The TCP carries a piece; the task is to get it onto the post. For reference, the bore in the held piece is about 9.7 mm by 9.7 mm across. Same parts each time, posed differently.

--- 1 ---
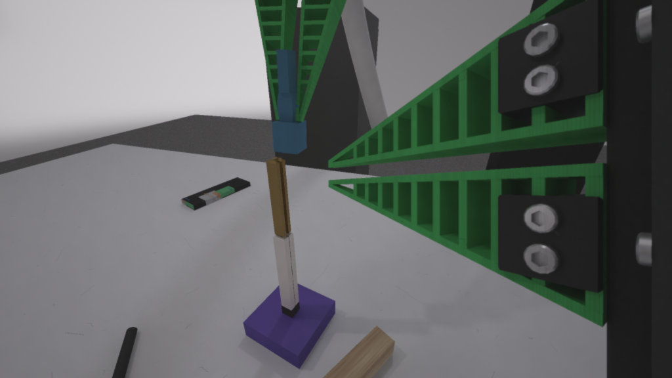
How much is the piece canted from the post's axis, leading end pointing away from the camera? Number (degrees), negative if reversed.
-2.8

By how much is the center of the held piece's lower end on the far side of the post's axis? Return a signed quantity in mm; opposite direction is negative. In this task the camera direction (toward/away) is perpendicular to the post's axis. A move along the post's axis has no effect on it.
+8
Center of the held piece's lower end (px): (290, 149)

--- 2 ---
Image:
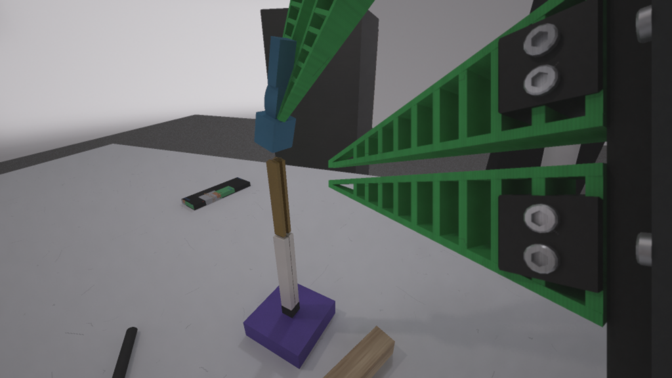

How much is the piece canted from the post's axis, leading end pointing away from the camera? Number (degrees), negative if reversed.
+10.0

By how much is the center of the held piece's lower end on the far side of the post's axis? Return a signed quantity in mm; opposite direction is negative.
0
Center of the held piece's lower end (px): (273, 144)

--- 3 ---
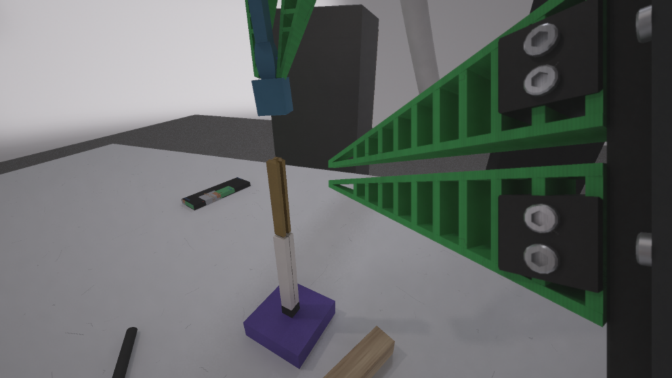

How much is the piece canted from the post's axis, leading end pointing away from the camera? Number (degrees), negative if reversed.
-3.1

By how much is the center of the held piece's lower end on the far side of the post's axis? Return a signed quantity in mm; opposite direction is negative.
-3
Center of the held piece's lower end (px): (276, 113)

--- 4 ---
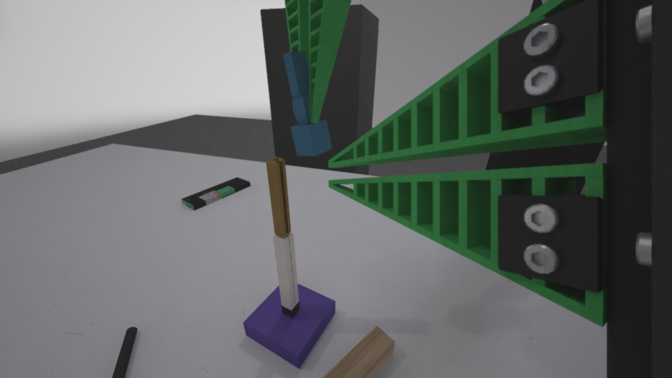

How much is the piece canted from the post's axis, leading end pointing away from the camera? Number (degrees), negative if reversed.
-7.4

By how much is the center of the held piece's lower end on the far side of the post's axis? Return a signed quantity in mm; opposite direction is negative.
+1
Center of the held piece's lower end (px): (314, 152)

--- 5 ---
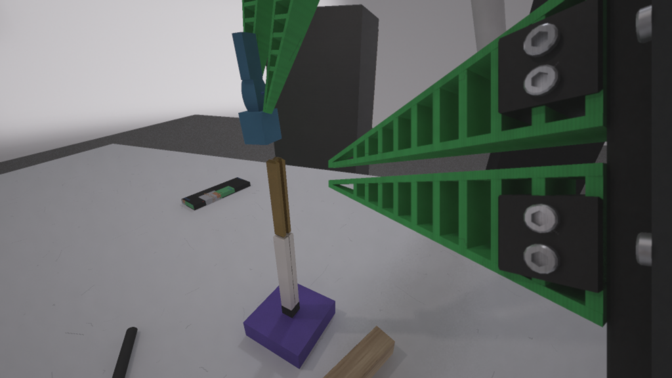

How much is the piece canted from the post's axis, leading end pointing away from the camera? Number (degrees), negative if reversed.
-3.0

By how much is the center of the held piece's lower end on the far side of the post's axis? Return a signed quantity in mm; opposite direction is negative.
+4
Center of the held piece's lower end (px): (263, 141)

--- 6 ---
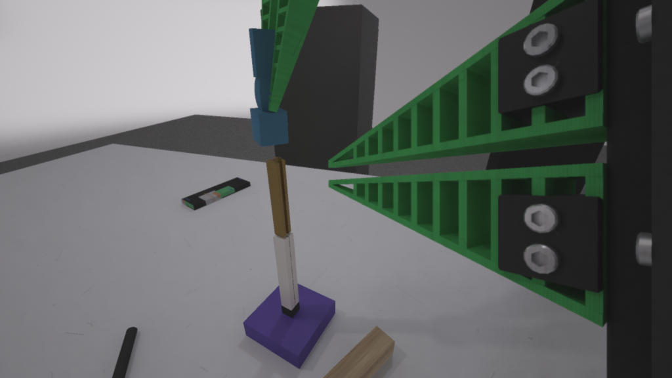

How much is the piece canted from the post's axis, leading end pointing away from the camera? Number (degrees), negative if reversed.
+1.6

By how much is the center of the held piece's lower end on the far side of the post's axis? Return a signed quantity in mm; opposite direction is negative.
-2
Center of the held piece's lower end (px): (270, 141)

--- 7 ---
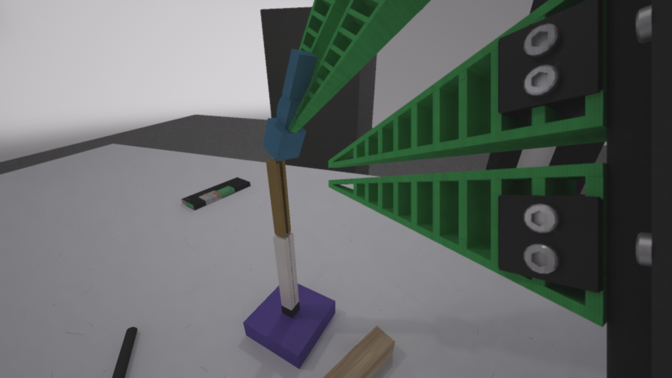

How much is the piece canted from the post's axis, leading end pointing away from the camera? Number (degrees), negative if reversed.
+15.2

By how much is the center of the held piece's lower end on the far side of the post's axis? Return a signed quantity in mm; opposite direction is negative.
-3
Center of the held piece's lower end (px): (280, 151)
